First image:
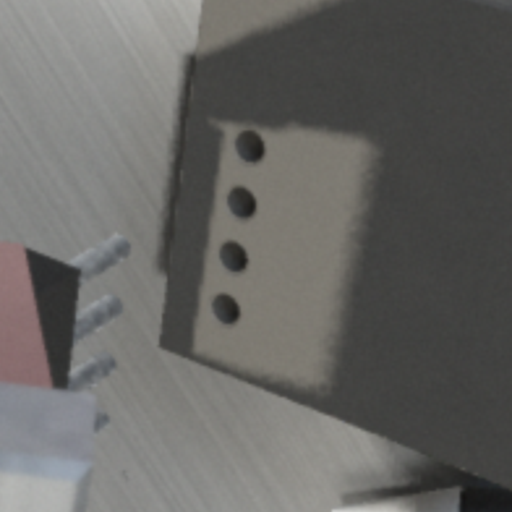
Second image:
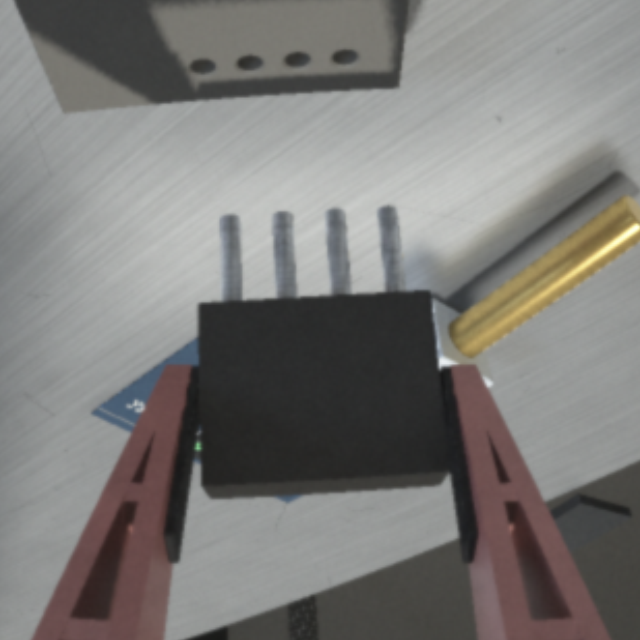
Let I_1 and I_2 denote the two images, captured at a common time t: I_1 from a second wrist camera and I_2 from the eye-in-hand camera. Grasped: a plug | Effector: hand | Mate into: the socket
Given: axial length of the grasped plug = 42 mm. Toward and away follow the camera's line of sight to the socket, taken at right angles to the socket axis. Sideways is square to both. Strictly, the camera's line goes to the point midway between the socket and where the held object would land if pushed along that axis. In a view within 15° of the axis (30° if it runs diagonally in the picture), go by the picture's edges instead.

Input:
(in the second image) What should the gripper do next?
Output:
Shift the plug 4 mm to the left and 1 mm nearer to the camera. Then slide it straight in.
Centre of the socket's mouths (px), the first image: [235, 231]
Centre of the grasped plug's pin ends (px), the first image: [108, 335]
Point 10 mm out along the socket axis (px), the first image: [197, 255]
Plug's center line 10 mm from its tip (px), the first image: [62, 365]
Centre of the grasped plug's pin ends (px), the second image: [308, 214]
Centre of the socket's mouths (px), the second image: [273, 63]
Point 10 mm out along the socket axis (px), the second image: [276, 111]
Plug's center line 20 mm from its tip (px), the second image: [316, 337]
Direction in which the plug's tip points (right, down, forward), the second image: [-0.06, -0.93, 0.36]
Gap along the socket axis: 29 mm
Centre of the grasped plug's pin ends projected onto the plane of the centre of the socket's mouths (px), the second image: [298, 64]
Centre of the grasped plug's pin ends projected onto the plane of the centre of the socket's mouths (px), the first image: [226, 256]
